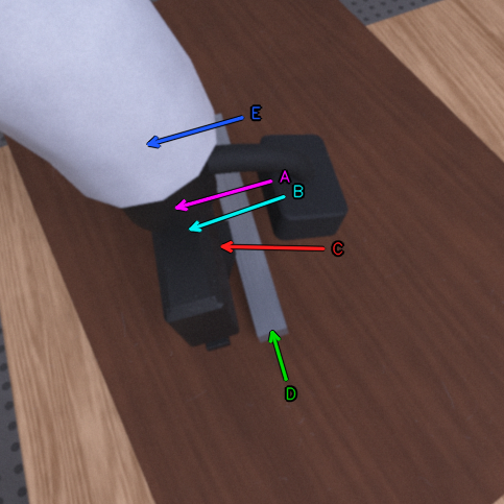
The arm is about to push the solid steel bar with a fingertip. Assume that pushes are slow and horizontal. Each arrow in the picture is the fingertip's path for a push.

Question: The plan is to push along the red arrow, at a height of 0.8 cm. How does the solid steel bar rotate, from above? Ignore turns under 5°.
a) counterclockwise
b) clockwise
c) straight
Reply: b
